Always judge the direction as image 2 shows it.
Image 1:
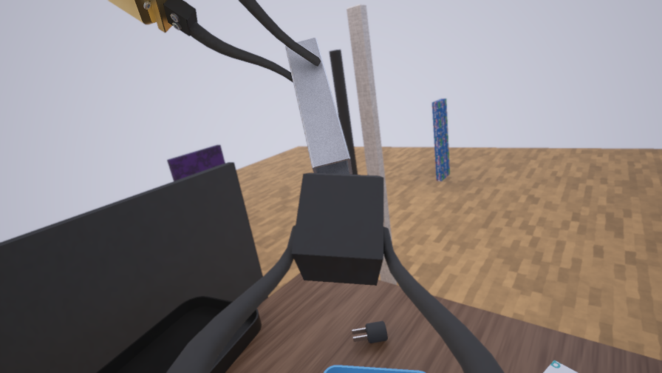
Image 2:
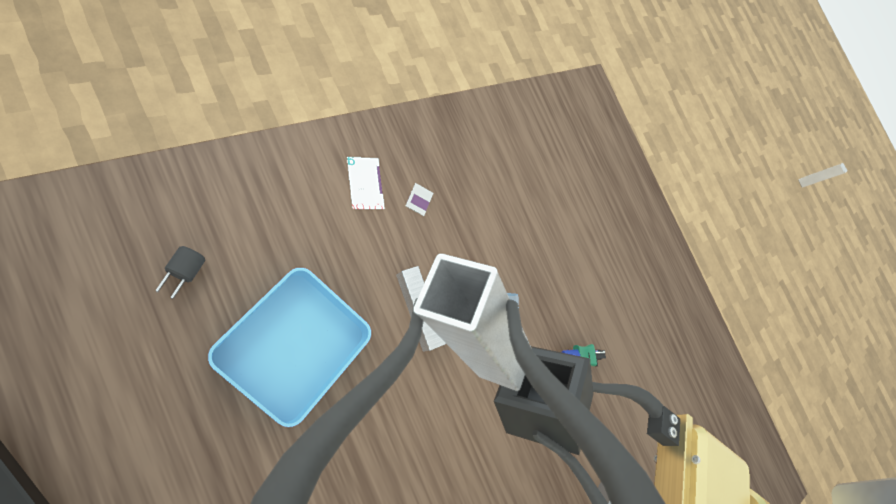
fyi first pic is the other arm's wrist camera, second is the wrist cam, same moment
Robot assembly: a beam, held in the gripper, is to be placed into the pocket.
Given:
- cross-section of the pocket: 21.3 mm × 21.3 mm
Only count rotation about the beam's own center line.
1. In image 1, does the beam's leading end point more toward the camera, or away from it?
toward
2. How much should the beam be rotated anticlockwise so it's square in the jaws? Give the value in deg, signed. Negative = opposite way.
+20
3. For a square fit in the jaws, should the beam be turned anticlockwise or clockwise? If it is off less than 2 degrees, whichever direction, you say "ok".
anticlockwise
